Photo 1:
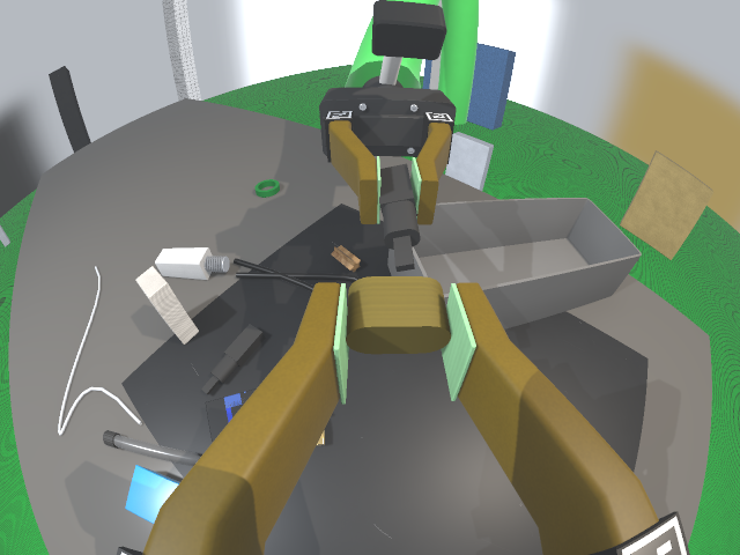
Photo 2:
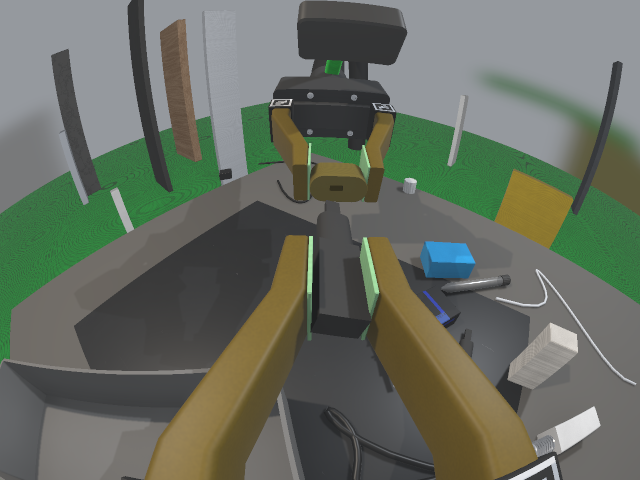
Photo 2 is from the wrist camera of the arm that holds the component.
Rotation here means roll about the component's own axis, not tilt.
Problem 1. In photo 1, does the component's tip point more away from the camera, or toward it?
toward
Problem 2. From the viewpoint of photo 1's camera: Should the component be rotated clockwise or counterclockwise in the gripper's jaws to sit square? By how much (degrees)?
14 degrees clockwise
